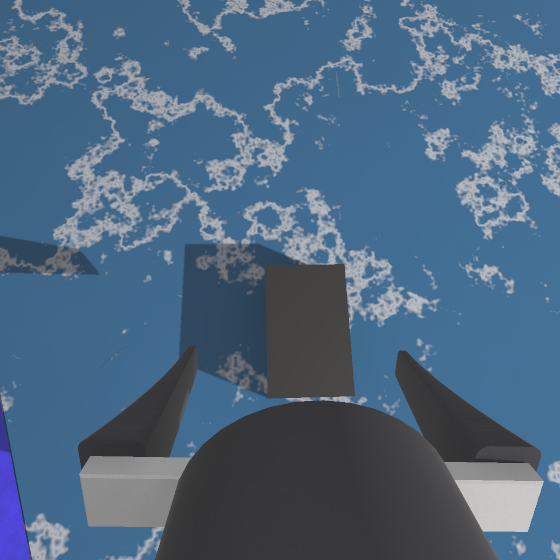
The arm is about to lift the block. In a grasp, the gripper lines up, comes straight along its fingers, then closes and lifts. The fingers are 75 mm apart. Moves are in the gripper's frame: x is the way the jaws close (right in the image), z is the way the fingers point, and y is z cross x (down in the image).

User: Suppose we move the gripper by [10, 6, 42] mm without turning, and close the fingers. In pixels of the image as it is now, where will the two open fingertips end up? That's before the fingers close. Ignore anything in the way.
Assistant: [236, 325] and [389, 329]

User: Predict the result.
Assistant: The fingers miss it, and close on air.
